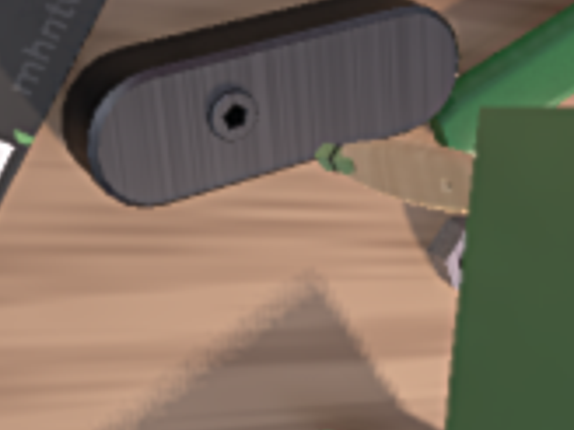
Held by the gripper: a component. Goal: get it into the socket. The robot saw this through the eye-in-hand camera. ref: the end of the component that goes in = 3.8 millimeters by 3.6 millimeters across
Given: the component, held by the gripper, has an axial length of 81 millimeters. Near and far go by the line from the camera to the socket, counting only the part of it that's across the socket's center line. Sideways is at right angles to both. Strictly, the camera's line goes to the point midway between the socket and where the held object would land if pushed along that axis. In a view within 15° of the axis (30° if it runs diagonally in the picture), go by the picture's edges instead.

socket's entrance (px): (235, 117)
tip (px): (320, 155)
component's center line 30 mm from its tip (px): (463, 182)
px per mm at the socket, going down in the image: 6.1
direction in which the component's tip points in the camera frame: [-0.61, -0.10, 0.79]
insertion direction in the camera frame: [-0.51, -0.33, 0.80]
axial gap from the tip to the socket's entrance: 29.1 mm
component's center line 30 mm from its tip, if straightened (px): (439, 237)
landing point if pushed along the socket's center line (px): (231, 93)

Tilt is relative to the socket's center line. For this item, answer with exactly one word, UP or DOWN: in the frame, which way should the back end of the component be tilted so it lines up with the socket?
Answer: DOWN

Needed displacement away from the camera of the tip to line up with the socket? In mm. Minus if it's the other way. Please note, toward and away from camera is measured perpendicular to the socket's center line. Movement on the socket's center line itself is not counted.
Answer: 3.2

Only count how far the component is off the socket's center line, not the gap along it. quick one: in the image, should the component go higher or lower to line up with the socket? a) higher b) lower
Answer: b

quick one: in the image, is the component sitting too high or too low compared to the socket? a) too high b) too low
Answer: a

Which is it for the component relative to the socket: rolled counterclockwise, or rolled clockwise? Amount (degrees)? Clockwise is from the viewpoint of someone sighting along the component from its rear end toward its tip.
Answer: Unclear from this view: somewhere between 32 degrees clockwise and 10 degrees counterclockwise. A closer look or another angle would help.
